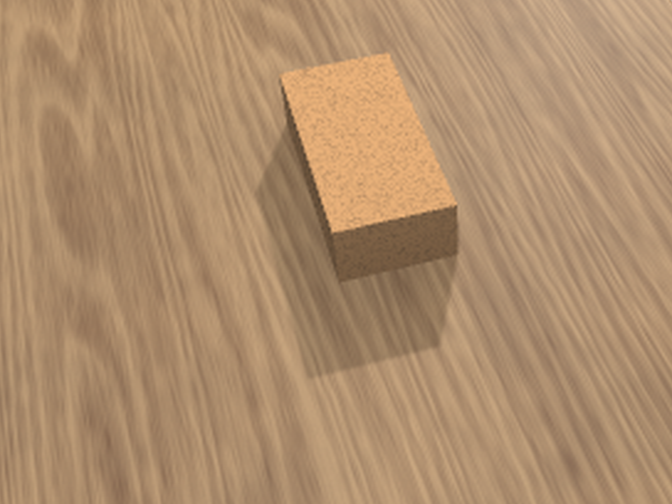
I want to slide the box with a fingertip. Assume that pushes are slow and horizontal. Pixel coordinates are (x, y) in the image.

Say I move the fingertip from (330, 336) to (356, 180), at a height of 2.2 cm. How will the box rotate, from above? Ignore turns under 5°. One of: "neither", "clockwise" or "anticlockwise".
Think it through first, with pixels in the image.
In the image, it goes mostly up.
The center of mass is at (365, 160). Projected to the push's height, it's at (363, 145).
The push's line passes through the center of mass.
Pushing up, through the center of mass, slides it with almost no turn.
Answer: neither
